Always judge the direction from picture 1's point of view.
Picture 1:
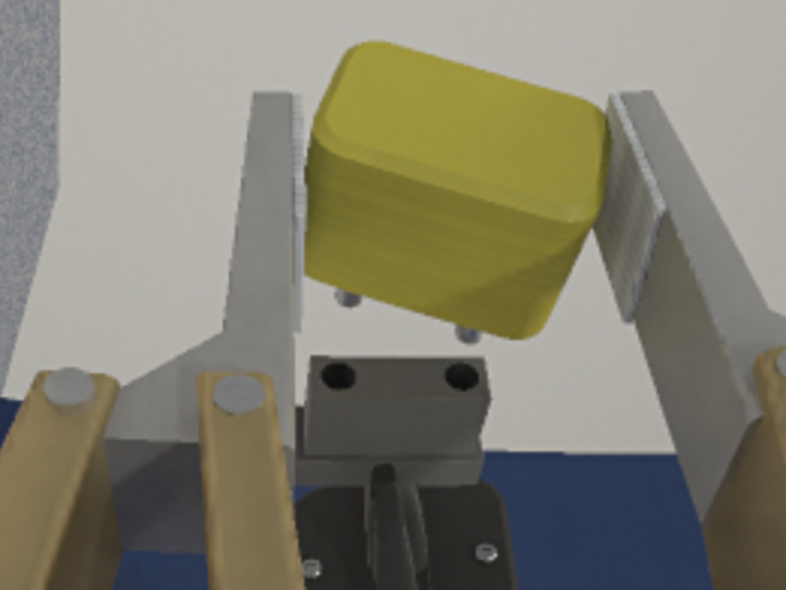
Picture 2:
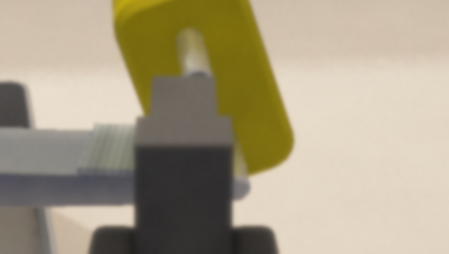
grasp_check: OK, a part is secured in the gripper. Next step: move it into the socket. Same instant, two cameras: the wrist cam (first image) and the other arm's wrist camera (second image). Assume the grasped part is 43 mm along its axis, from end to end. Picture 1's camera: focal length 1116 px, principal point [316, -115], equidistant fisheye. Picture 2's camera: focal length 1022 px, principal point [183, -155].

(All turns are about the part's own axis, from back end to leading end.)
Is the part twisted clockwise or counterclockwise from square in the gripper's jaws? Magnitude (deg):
Clockwise, 19°
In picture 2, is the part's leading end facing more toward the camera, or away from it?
Toward
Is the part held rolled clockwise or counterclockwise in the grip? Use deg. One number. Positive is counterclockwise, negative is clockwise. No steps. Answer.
-19
